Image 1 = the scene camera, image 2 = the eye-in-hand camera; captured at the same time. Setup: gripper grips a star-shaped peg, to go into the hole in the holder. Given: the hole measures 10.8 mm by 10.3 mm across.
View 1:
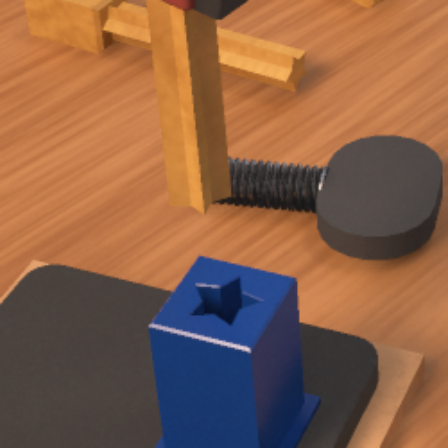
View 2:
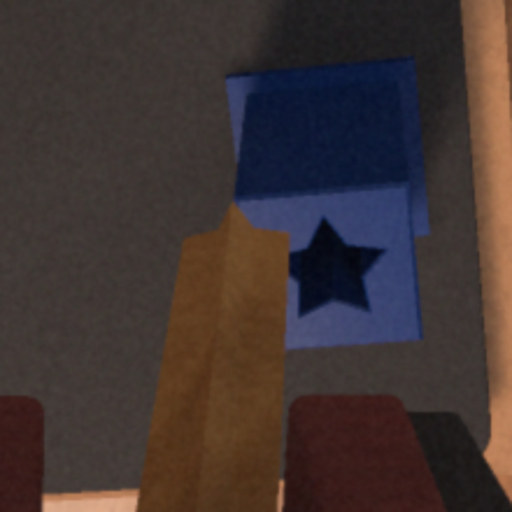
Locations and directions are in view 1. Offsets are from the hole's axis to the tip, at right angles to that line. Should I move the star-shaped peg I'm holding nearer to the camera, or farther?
I should move it nearer.
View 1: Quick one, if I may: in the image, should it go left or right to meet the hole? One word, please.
right
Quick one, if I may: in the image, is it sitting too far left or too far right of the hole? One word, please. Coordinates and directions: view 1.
left
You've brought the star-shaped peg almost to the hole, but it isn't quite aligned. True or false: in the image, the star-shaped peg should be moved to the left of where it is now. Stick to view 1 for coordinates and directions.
False
